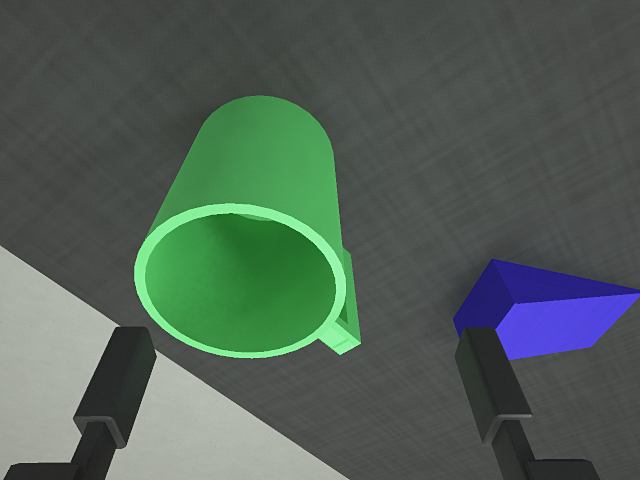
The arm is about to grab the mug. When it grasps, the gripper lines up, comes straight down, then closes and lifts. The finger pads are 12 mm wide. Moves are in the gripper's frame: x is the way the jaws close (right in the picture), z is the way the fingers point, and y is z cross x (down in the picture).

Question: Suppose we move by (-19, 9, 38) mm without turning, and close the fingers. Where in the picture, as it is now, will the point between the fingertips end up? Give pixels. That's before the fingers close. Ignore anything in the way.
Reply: (257, 278)

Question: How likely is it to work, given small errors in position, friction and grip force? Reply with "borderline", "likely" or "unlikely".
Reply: likely

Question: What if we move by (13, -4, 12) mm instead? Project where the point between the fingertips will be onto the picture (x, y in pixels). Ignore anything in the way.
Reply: (348, 305)
